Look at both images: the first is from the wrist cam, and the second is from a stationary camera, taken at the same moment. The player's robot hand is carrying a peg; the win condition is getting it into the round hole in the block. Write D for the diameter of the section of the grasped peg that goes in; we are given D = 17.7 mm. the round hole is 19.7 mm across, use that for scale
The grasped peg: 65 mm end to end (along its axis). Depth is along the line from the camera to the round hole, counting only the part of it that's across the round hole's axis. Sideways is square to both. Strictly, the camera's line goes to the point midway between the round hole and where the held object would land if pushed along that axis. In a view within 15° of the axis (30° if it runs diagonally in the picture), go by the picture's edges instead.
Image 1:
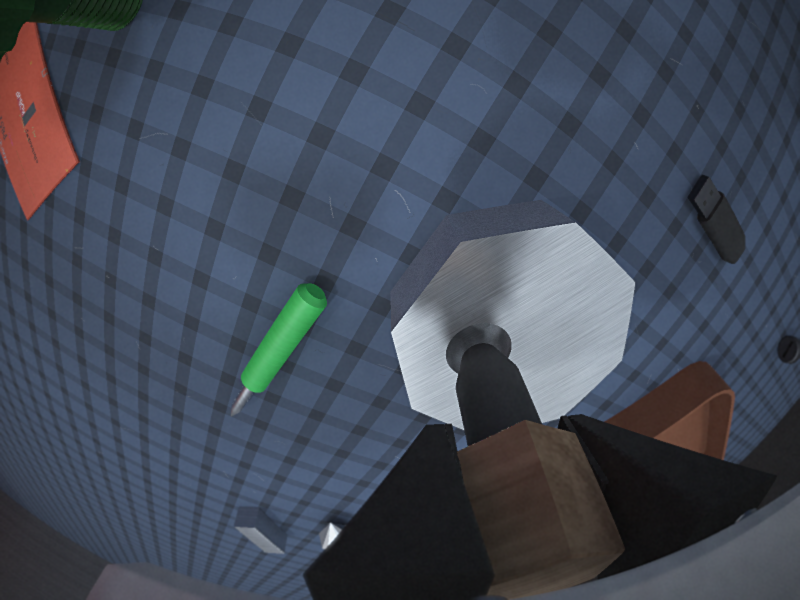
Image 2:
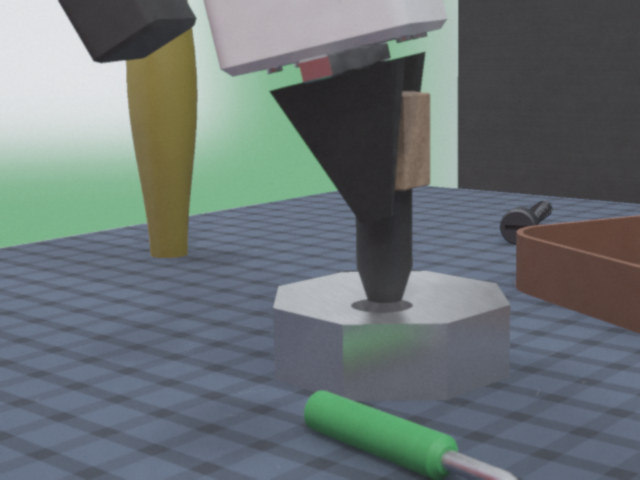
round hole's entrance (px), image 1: (479, 351)
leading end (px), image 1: (480, 358)
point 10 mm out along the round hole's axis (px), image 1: (486, 374)
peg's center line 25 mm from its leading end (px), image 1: (501, 424)
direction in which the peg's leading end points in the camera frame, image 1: [-0.03, -0.49, 0.87]
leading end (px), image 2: (384, 299)
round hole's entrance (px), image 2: (381, 305)
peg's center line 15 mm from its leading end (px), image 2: (384, 252)
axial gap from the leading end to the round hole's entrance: 2.0 mm
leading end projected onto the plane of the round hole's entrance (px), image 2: (384, 305)
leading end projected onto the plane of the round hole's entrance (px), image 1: (478, 354)

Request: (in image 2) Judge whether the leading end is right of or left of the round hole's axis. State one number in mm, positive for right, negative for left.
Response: 1.0

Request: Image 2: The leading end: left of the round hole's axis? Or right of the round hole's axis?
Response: right

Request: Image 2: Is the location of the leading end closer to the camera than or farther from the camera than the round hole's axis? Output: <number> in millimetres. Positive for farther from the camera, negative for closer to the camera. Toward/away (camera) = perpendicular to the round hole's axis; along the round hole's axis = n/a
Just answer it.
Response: -0.2

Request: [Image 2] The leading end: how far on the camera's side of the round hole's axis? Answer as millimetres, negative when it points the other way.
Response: 0.2
